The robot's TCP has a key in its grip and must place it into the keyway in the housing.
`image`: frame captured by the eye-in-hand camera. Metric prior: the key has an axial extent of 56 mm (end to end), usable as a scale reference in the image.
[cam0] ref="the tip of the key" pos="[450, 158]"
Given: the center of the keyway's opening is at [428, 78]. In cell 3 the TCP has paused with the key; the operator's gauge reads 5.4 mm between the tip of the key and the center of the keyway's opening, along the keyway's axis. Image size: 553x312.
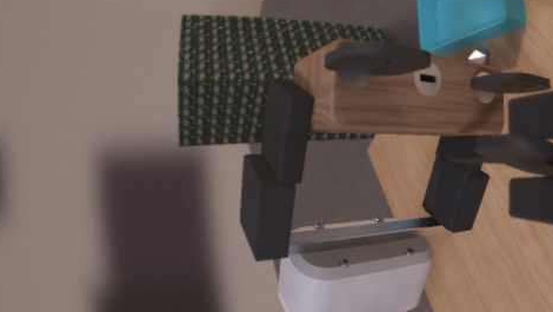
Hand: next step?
Tilt the key's rear end 3.0° down in the image and 11.9° farther from the camera, pivoting on its tip. Twist it 17.5° counterclockwise, as seen from its rear end. Shift the key 28.8 mm up in the image and 2.5 mm closer to the camera. Then guide it straight in.
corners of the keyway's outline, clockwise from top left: [420, 73], [435, 76], [435, 83], [420, 81]
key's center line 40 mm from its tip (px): [525, 157]
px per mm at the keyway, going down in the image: 2.8
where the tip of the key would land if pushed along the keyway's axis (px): [440, 157]
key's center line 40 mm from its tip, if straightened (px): [545, 161]
